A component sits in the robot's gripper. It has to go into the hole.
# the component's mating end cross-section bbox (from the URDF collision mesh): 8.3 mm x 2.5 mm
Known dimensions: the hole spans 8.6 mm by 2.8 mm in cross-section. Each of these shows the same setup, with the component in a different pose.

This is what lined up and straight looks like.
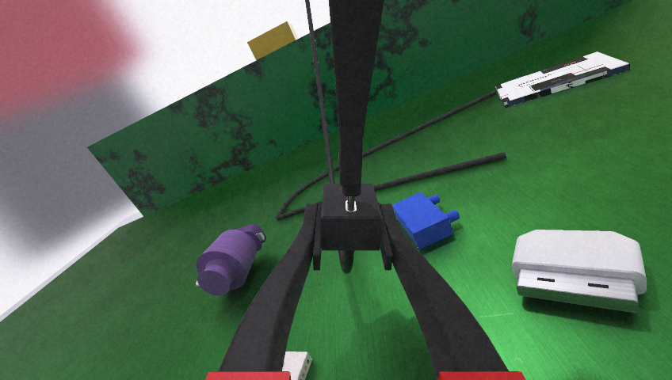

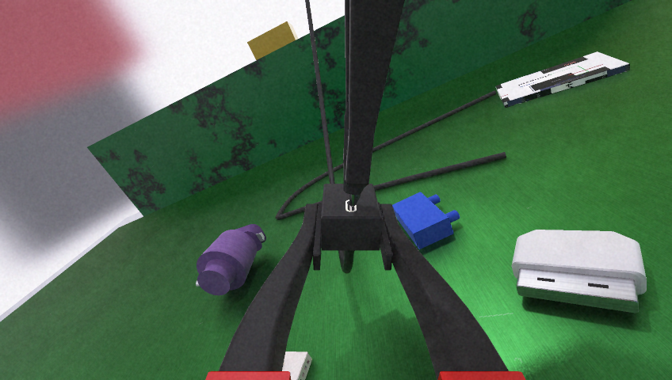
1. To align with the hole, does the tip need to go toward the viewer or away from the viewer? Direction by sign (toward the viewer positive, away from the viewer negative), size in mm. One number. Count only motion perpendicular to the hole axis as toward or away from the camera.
-0.3
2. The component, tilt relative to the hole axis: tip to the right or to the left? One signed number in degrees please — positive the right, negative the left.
0
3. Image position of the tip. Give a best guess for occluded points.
[354, 200]
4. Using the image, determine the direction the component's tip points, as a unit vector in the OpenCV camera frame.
[0.00, 0.81, 0.58]

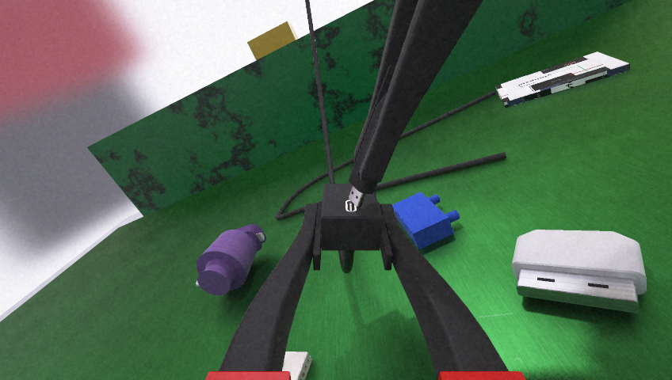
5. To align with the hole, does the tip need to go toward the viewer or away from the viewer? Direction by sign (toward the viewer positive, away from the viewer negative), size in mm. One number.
-1.7
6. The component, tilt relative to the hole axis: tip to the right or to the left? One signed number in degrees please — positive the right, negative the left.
-18
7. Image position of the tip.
[354, 202]
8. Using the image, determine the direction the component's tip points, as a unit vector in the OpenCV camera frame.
[-0.32, 0.87, 0.37]

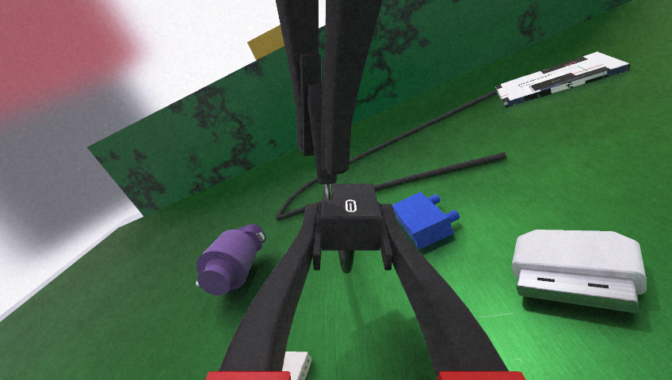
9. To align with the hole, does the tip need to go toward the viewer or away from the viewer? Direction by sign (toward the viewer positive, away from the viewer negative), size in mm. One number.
0.6
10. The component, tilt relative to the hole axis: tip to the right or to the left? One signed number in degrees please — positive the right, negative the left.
6
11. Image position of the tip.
[329, 195]
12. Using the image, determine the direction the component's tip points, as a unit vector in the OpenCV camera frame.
[0.10, 0.93, 0.35]

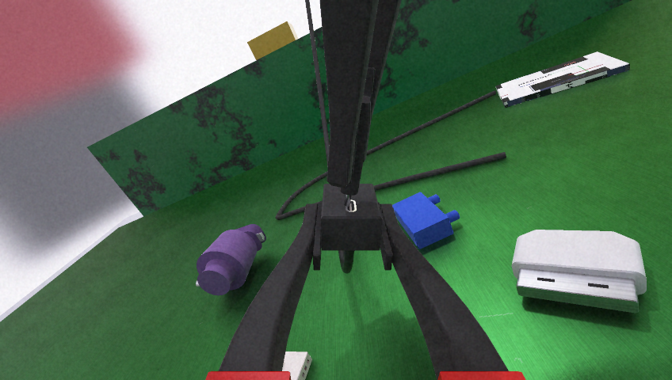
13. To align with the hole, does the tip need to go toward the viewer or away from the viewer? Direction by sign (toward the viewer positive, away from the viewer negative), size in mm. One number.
2.7
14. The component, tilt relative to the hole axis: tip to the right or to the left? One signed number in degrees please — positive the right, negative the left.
-6
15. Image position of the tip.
[347, 201]
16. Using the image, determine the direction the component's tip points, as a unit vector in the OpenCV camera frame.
[-0.10, 0.82, 0.57]

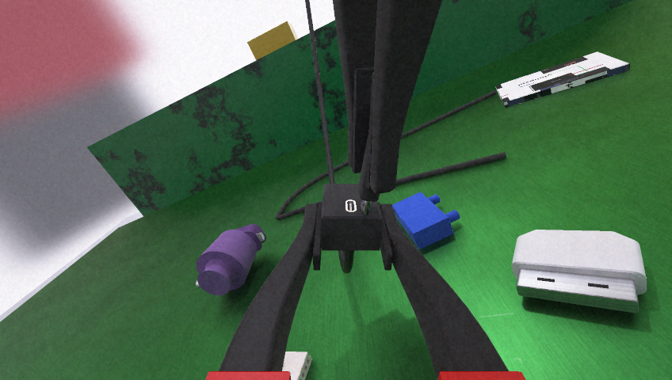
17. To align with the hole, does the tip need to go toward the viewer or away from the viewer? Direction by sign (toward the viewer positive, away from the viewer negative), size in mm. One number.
-3.7
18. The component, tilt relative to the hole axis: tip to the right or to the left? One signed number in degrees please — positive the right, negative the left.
-8
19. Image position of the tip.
[364, 210]
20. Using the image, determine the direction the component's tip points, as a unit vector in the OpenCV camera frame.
[-0.14, 0.89, 0.44]

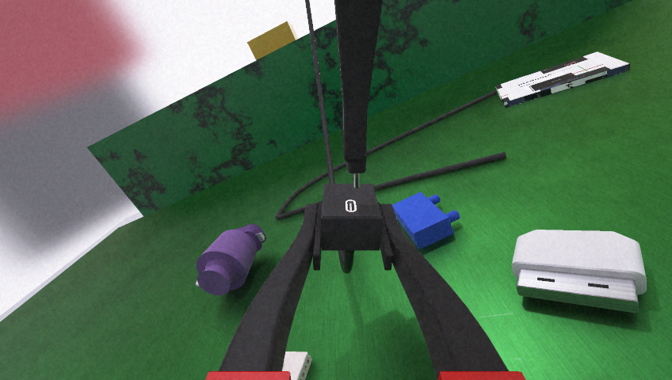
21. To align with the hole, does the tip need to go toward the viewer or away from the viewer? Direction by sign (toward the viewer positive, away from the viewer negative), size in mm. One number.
2.8
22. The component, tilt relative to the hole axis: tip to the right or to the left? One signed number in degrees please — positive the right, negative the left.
2
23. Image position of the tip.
[355, 184]
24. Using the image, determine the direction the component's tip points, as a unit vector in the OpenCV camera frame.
[0.03, 0.90, 0.44]
